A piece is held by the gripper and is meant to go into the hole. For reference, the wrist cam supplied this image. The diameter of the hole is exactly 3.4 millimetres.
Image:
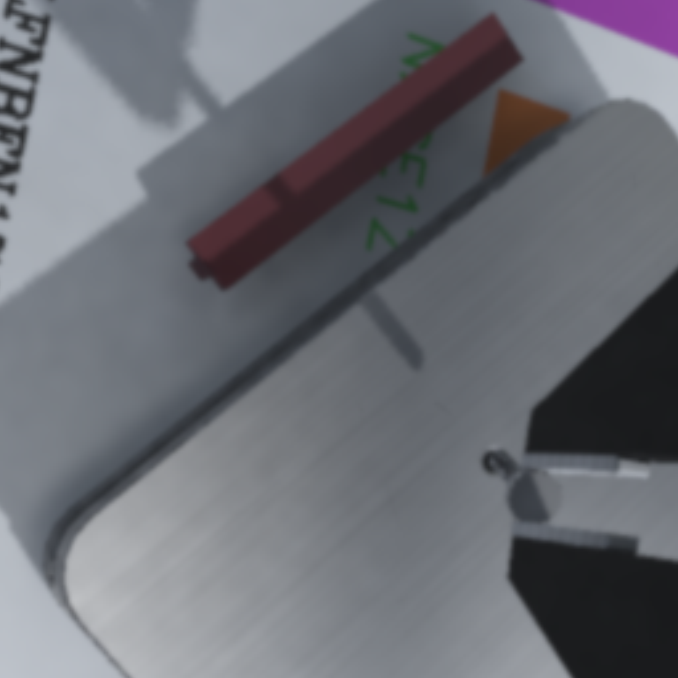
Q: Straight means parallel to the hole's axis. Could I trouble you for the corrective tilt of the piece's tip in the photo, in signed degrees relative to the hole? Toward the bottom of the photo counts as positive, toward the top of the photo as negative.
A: +12°
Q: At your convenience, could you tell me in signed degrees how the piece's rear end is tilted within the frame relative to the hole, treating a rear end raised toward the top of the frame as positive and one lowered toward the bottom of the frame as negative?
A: -12°
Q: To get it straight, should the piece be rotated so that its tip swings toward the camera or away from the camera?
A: Toward the camera
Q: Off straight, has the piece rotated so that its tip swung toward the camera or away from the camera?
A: Away from the camera
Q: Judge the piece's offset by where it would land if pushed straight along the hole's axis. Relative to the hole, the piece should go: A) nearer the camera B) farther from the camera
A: B
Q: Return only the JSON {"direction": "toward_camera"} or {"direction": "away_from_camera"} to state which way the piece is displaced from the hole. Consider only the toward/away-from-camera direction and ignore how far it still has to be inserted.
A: {"direction": "toward_camera"}
